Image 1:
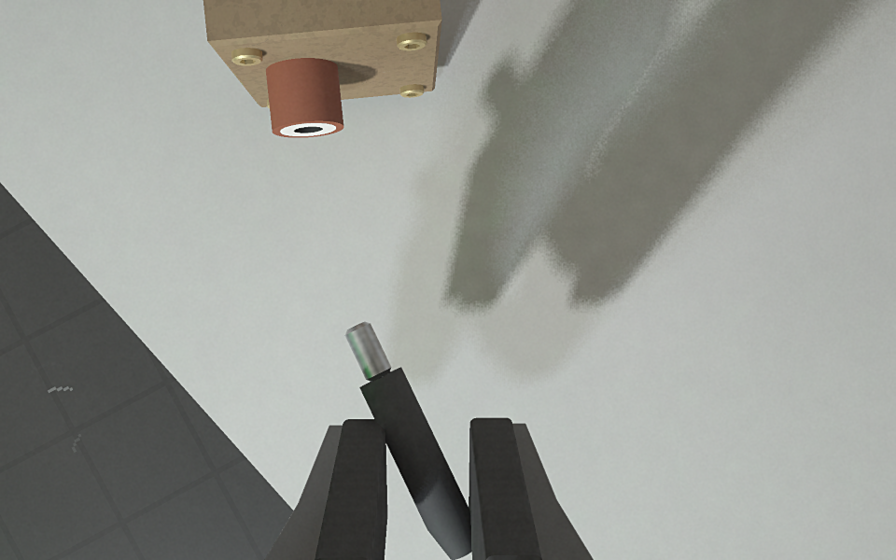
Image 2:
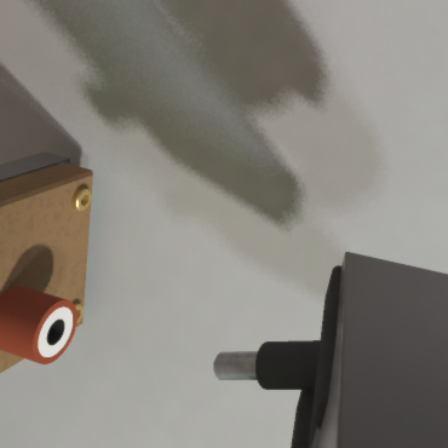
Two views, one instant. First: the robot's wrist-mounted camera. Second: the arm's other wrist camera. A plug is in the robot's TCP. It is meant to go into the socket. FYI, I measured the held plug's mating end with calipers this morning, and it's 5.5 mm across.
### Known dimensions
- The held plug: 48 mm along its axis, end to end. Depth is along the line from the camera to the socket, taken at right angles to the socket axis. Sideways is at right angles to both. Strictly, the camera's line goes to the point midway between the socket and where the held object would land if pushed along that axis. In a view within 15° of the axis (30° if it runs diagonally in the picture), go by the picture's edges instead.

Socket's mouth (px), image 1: (308, 129)
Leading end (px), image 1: (355, 325)
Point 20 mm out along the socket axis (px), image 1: (319, 231)
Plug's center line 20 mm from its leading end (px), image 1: (400, 419)
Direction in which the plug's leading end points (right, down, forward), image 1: [-0.44, -0.90, 0.04]
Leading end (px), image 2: (218, 366)
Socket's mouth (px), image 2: (55, 332)
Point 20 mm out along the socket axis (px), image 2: (137, 358)
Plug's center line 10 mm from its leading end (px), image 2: (262, 365)
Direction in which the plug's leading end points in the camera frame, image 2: [-0.93, 0.10, 0.35]
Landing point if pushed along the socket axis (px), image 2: (51, 312)
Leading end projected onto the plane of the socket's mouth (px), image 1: (334, 125)

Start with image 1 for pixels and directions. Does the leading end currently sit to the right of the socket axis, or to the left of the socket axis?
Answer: Right

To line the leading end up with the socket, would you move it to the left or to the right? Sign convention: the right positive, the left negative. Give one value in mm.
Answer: -5.1

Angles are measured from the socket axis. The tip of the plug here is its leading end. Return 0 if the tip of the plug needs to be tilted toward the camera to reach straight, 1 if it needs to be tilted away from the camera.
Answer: 0

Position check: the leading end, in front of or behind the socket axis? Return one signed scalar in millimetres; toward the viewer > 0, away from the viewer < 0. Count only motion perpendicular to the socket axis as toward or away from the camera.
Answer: 2.2

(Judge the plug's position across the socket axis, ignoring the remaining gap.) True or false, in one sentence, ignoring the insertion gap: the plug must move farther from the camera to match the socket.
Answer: True, it must move farther from the camera.

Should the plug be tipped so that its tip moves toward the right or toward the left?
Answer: Its tip should move toward the right.

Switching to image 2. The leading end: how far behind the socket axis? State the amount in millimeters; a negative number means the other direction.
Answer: -4.4

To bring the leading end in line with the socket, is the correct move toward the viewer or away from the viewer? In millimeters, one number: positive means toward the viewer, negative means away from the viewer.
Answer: -4.4

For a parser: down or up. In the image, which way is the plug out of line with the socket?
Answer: up
